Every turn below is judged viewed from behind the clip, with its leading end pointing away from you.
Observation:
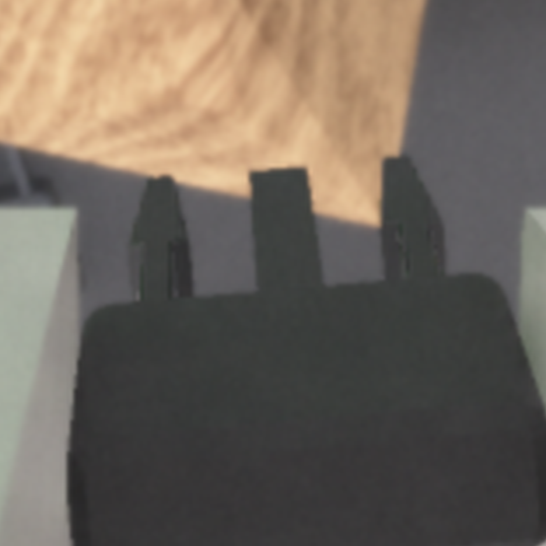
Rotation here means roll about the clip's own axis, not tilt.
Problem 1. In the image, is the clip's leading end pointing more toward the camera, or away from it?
Away
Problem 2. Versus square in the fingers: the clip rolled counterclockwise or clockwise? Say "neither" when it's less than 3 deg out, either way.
Counterclockwise
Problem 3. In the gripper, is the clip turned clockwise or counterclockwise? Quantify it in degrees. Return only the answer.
5 deg counterclockwise
